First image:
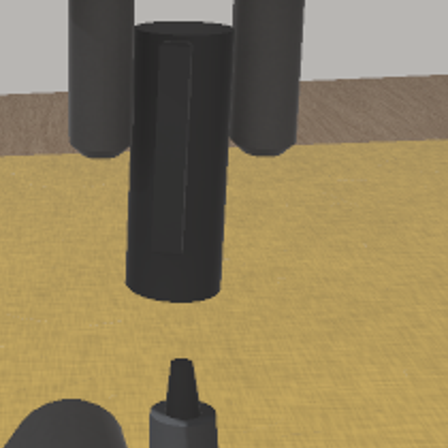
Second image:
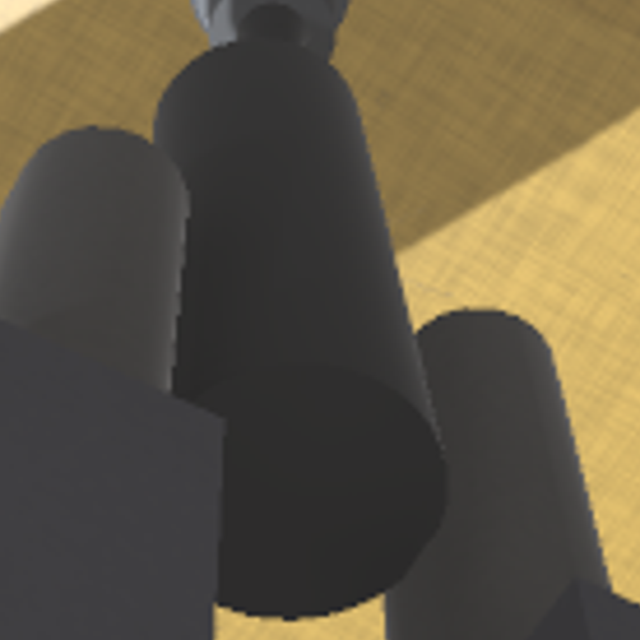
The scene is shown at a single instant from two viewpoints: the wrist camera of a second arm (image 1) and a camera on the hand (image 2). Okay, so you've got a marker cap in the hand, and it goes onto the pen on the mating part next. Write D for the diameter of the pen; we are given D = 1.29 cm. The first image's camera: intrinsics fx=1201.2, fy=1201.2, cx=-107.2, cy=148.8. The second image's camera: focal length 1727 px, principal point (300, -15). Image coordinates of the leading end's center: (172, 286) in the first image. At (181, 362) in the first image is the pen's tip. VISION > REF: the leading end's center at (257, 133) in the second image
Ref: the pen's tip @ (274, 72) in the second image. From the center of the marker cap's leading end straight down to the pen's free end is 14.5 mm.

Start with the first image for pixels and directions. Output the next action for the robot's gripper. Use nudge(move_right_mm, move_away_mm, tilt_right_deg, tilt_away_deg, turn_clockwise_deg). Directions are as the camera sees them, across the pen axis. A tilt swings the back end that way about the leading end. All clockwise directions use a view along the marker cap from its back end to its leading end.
nudge(1.4, 0.7, -4, 1, 0)
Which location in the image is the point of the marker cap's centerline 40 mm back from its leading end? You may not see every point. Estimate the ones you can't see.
(182, 61)
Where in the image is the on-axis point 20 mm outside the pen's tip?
(179, 255)
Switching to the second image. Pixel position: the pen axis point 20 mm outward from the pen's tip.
(277, 163)
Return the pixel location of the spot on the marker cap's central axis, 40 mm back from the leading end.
(289, 433)
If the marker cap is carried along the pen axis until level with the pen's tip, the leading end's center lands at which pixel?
(256, 70)
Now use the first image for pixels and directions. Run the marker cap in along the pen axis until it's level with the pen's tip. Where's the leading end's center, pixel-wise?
(174, 363)
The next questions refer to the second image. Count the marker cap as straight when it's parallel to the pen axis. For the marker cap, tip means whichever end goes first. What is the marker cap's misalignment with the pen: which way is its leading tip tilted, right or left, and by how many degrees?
Left, 2 degrees
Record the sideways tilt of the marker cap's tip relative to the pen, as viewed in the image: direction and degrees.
Left, 2°
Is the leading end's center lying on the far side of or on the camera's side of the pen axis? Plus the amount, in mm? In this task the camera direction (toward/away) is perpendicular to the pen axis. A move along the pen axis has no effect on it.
0 mm
